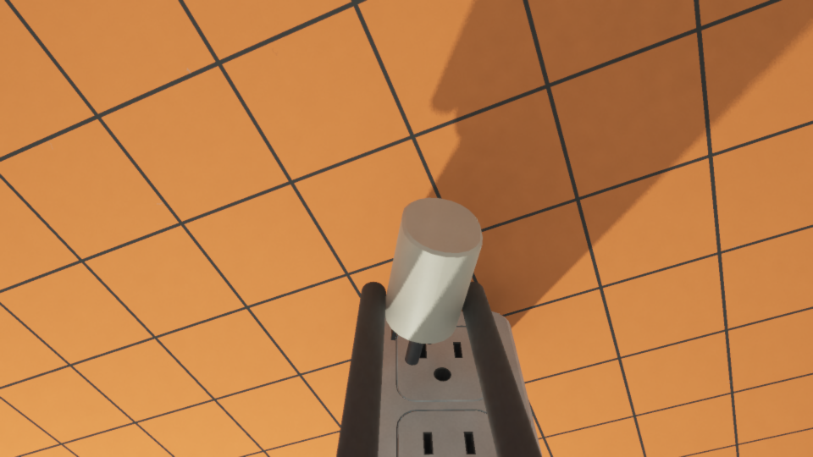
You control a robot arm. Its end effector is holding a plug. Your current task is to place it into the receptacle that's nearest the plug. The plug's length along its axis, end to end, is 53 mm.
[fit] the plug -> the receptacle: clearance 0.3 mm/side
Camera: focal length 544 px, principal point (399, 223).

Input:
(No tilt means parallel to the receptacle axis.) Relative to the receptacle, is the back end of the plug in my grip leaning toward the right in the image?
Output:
Yes
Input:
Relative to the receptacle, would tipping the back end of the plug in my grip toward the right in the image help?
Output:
No
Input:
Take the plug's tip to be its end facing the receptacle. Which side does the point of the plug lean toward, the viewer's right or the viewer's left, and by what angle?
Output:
The viewer's left, 9.2°
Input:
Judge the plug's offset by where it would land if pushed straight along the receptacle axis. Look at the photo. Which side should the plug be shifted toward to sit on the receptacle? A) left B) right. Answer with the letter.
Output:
B
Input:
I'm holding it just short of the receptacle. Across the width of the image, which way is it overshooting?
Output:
To the left.
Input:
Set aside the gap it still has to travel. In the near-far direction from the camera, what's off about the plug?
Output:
It's too near the camera.
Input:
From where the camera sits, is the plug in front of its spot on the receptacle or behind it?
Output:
in front
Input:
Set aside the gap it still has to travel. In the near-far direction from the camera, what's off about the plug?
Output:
It's too near the camera.
